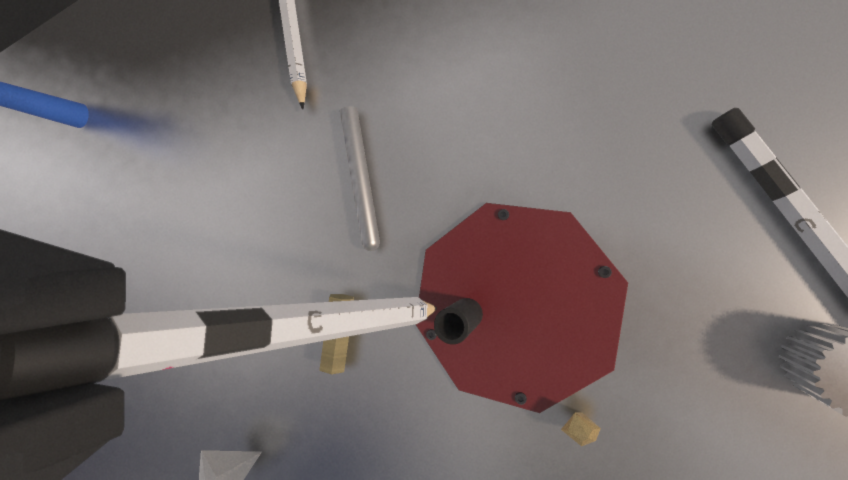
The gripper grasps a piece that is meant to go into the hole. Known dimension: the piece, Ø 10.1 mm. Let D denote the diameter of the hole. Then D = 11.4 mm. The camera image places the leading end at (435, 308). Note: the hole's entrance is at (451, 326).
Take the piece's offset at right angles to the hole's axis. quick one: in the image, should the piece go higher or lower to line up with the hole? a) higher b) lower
b
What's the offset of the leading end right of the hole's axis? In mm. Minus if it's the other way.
-4.6
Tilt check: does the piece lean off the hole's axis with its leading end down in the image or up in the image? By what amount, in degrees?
down, 5°
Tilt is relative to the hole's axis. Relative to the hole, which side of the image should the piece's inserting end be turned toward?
Left
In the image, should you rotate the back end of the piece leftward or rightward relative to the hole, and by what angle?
Rightward, 11°
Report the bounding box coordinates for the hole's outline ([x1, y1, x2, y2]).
[438, 312, 464, 339]
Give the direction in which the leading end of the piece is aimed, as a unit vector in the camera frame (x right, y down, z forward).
[0.49, 0.10, 0.86]
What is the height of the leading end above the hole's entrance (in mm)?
6.9 mm
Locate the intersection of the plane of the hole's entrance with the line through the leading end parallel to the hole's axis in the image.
(440, 305)
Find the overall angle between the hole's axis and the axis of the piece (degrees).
12°
